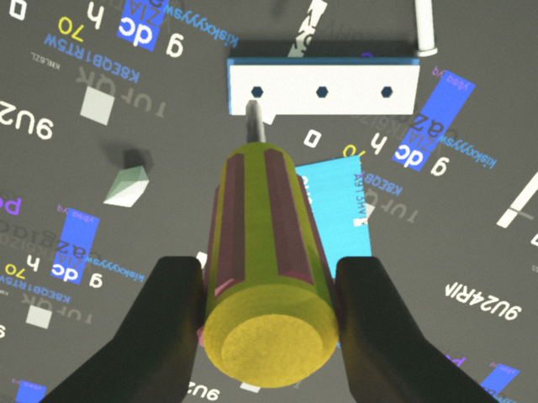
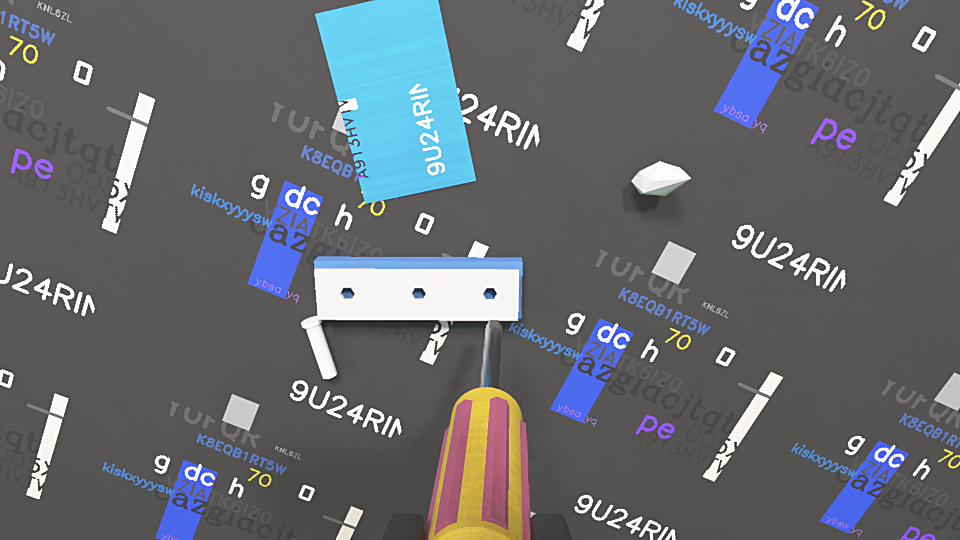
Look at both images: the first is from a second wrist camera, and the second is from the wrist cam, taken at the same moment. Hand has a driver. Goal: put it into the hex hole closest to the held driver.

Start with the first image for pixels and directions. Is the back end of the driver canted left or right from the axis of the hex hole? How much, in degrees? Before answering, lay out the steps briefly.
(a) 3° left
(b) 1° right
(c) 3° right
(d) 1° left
Tip at [253, 105]
50 mm back along its center line: [256, 144]
If it were straight, that would be at [249, 142]
The difference has a component of 6.6 px right
At about 2.96 px/mm, that's 6.6 / 2.96 = 2.2 mm
Its back end leans asin(2.2 / 50) = 3° that way, so its tip points left
So: c
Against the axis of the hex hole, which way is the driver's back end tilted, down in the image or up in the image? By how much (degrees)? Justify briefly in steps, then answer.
Tip at [253, 105]
50 mm back along its center line: [256, 144]
If it were straight, that would be at [249, 142]
The difference has a component of 2.1 px down in the image
At about 2.83 px/mm, that's 2.1 / 2.83 = 0.7 mm
Its back end leans asin(0.7 / 50) = 1° that way, so its tip points up in the image
So: Down, 1°
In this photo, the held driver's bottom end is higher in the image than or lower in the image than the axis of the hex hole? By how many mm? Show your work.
Tip at [253, 105], hex hole at [257, 92]
Gap along the axis ≈ 35.5 mm
Pushed straight in, it lands at [254, 88]
Its miss has a component of 3.4 px up in the image
Scale that way ≈ 1.95 px/mm
Offset = 3.4 / 1.95 = 1.7 mm
So: Higher, 1.7 mm
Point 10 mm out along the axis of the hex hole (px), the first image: [256, 96]
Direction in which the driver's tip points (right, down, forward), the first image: [-0.05, -0.46, 0.89]
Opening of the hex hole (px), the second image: [490, 294]
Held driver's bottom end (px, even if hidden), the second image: [494, 325]
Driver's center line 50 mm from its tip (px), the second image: [489, 379]
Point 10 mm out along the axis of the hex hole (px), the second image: [490, 301]
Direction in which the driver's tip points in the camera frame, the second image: [0.05, -0.27, 0.96]
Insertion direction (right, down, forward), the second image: [0.01, -0.29, 0.96]
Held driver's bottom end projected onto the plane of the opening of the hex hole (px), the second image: [492, 297]
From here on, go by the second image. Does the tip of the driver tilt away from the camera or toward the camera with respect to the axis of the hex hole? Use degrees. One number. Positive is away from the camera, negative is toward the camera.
1
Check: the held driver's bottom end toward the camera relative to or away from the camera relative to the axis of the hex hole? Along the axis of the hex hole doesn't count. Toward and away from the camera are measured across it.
Away
